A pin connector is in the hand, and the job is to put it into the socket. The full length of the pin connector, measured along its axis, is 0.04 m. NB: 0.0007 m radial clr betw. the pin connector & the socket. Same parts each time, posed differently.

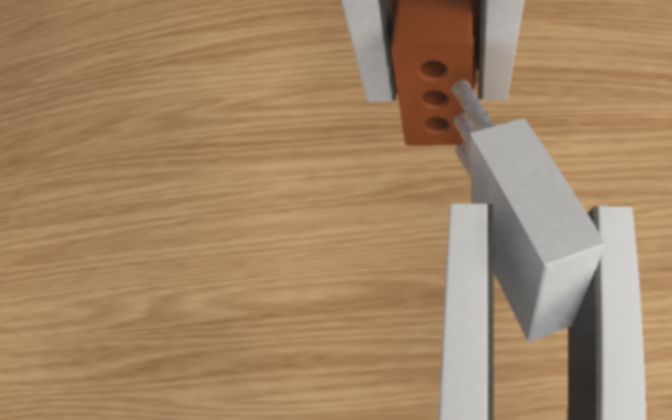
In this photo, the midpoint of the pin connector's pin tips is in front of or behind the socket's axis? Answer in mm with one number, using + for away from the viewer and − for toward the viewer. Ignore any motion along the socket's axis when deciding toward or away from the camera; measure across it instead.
0

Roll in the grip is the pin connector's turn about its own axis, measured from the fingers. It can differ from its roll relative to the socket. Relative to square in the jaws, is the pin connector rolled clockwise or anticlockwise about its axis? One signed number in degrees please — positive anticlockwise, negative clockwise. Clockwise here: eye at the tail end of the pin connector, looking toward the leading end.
1.4

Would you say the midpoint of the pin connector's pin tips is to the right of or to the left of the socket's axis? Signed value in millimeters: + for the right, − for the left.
5

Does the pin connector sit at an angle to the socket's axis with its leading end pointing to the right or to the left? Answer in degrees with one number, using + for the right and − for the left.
-21.5

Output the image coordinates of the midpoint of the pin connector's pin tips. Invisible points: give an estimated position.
(461, 119)

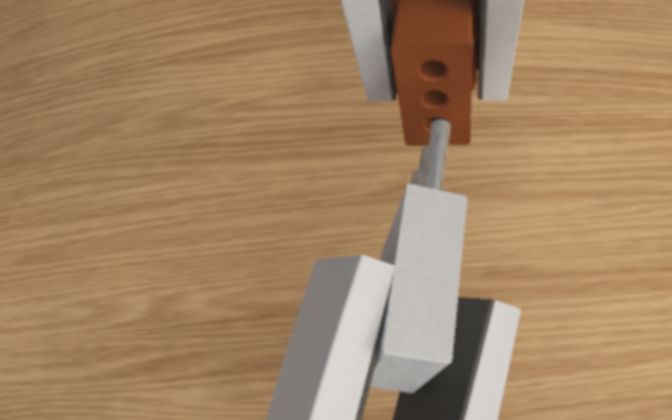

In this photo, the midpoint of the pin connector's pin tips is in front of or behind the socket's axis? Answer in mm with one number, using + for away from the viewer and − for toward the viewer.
0

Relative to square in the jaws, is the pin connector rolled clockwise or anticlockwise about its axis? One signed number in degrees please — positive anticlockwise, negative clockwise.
19.3

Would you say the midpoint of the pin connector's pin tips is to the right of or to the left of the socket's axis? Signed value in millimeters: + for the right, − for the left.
-1

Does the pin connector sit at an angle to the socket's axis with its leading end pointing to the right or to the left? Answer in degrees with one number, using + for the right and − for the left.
5.0

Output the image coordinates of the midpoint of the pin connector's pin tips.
(430, 151)

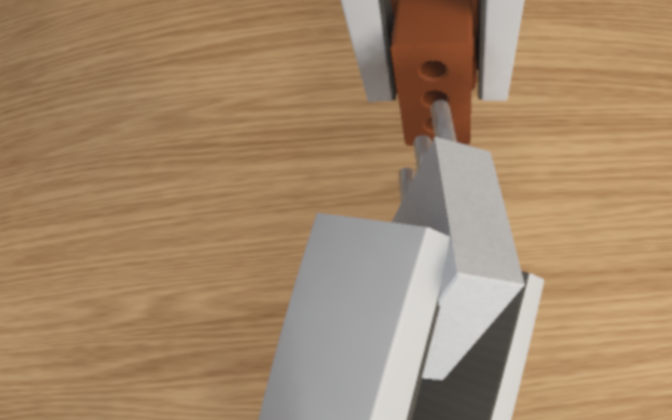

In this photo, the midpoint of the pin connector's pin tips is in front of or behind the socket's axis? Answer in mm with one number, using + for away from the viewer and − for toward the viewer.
0

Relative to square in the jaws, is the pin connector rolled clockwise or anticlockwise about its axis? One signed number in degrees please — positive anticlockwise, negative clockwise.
27.3

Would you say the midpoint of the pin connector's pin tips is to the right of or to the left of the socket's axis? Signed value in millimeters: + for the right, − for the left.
-2

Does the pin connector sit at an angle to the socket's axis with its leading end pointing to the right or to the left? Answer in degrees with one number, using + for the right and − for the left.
-6.6

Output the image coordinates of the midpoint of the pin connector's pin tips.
(422, 142)

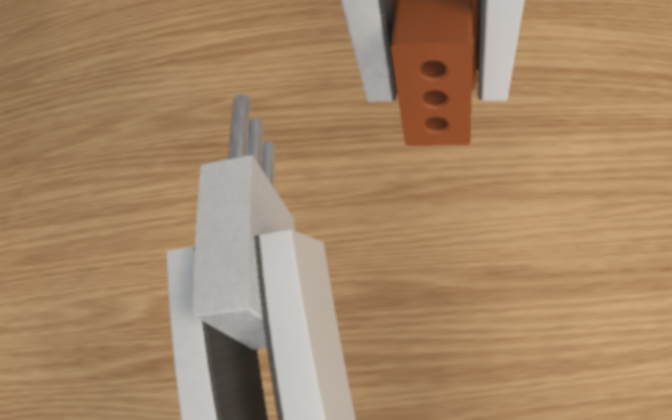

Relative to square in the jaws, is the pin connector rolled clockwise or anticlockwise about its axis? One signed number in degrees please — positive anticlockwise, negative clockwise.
-1.5

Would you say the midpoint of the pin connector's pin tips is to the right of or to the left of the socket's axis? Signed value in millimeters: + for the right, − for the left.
-33

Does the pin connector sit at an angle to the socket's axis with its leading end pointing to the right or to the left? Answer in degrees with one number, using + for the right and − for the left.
-7.7

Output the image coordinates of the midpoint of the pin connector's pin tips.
(255, 123)

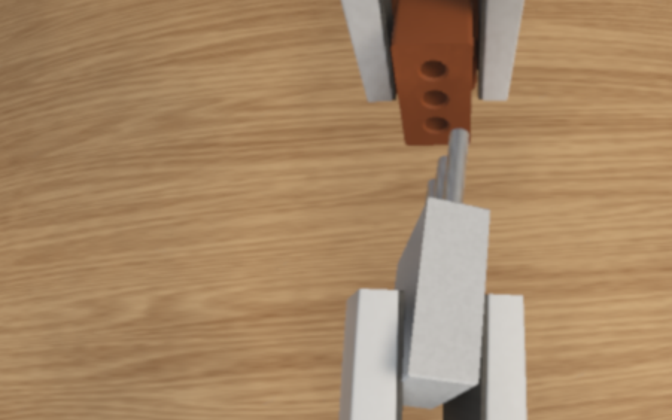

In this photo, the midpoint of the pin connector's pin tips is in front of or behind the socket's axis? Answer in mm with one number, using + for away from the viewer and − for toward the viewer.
-1

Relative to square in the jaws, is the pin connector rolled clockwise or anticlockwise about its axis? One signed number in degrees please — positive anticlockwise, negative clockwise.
0.2

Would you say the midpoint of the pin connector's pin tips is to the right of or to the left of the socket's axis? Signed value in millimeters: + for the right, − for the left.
2

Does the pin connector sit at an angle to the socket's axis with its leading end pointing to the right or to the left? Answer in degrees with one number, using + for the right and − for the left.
4.5

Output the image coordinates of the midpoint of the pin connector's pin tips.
(446, 160)

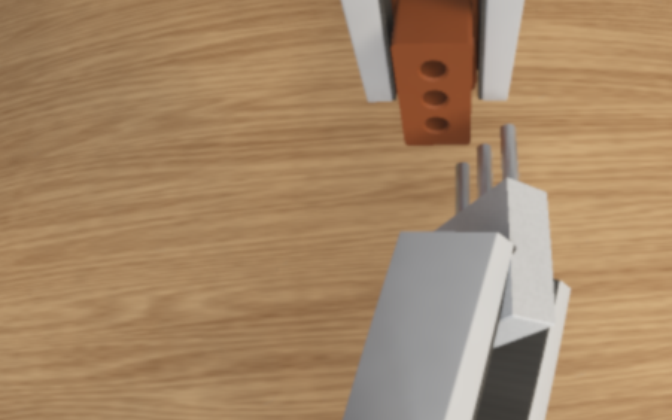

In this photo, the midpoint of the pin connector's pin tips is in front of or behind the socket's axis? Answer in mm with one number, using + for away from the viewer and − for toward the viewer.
12

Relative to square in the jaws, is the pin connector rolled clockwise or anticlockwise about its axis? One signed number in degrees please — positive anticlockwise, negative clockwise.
22.9

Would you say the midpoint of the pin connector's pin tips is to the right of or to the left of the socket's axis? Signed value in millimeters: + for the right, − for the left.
10

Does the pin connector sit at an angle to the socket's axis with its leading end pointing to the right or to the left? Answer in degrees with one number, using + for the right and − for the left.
-0.1

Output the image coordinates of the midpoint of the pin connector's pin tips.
(484, 148)

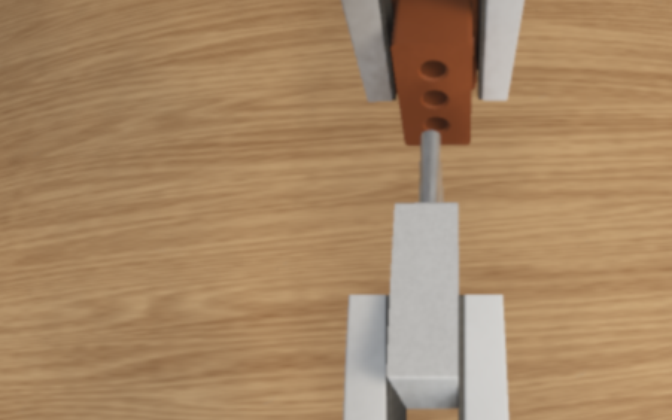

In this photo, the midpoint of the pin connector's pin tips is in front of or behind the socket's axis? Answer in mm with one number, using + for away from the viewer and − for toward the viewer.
0

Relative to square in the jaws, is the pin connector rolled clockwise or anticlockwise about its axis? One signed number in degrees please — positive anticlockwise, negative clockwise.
0.0

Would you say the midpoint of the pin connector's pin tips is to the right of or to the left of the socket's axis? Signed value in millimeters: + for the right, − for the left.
0

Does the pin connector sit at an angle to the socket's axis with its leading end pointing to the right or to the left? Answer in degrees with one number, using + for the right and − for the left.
0.0

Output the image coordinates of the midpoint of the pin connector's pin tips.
(432, 163)
